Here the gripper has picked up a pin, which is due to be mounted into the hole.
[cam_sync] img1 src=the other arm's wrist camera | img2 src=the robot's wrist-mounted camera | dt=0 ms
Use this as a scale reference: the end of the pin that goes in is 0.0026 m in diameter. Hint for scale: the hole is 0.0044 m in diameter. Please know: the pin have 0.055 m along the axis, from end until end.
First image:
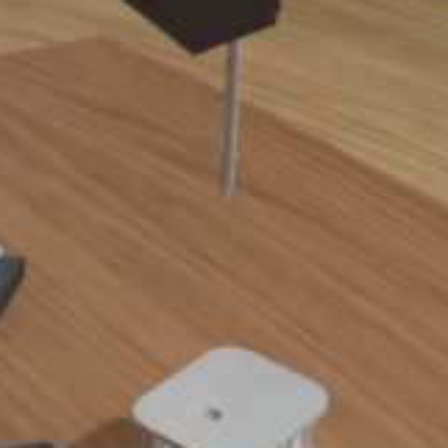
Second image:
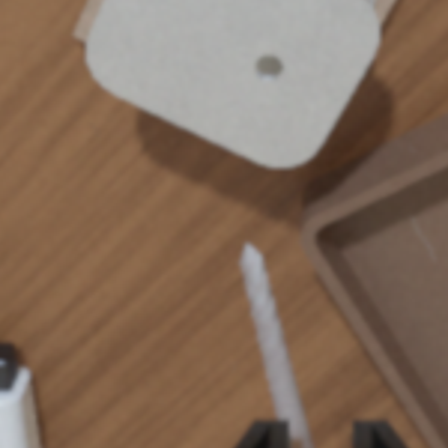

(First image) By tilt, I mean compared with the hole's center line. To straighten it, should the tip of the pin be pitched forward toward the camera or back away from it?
The tip should be pitched forward toward the camera.
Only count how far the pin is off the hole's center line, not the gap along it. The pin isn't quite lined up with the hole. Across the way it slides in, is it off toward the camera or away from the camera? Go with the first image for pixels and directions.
away
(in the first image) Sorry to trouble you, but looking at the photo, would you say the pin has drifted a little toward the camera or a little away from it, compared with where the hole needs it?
away
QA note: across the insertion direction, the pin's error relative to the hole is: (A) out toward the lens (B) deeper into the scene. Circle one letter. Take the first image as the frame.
B
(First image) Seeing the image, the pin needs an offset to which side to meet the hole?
The right
